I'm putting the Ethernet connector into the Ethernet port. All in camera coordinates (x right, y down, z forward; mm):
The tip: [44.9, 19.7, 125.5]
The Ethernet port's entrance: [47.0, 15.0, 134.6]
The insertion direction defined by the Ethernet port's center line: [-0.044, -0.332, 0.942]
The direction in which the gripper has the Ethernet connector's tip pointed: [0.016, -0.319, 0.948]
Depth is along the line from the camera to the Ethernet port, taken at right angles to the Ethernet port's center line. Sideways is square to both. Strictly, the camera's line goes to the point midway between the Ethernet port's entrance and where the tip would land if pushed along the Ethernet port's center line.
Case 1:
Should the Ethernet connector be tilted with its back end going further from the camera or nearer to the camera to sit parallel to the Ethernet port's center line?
Further
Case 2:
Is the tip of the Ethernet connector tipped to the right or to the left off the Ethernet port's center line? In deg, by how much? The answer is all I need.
2° right
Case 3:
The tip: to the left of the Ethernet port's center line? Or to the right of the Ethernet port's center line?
Left
